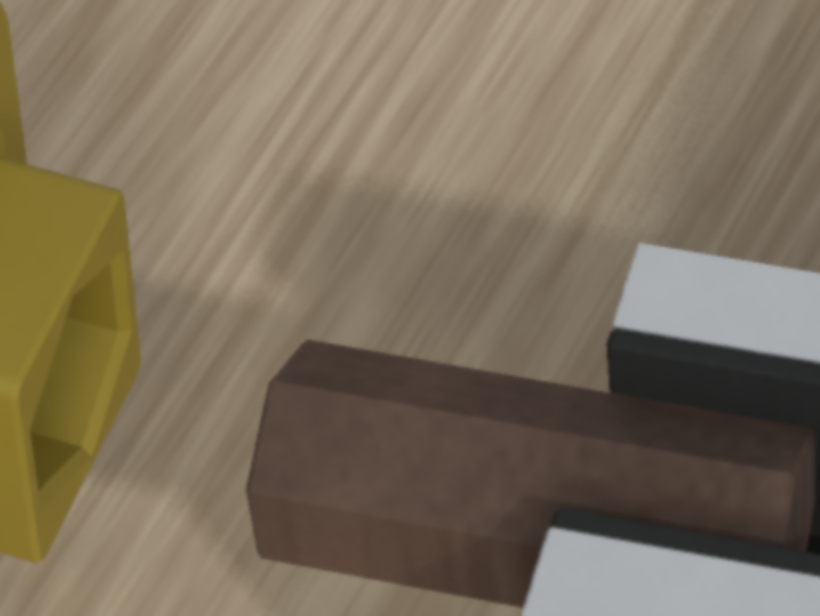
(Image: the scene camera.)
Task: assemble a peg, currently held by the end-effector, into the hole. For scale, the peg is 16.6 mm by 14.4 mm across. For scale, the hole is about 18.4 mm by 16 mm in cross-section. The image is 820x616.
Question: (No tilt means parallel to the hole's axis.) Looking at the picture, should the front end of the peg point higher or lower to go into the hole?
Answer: higher
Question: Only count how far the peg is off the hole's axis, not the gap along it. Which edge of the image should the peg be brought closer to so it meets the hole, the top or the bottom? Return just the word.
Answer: top
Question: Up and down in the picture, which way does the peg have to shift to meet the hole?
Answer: Up
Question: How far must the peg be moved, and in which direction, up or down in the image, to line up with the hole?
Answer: 0.9 mm up
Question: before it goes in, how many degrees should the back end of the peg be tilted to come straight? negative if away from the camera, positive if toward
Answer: -2°
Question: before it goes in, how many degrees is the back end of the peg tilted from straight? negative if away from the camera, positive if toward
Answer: +2°
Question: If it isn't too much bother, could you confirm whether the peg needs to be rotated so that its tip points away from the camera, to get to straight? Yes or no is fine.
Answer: No
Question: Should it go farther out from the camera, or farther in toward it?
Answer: Farther in toward the camera, 1.4 mm.
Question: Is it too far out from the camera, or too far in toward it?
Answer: Too far out from the camera, 1.4 mm.
